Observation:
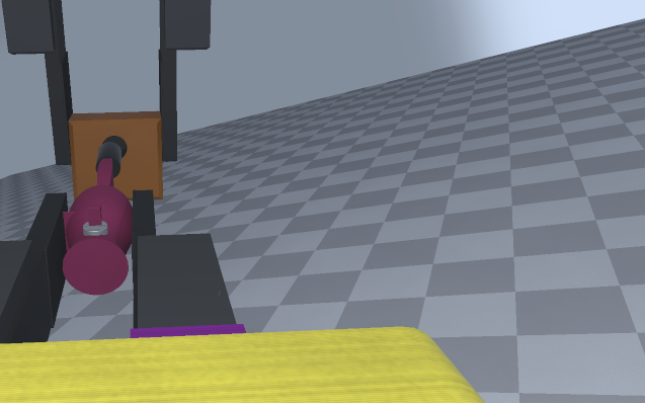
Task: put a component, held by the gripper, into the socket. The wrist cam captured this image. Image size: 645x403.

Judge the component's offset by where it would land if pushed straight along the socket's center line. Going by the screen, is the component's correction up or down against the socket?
The correction is up on the screen.

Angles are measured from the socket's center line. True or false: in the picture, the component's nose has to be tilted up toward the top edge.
False

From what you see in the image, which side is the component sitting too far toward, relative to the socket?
The left

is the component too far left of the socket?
yes
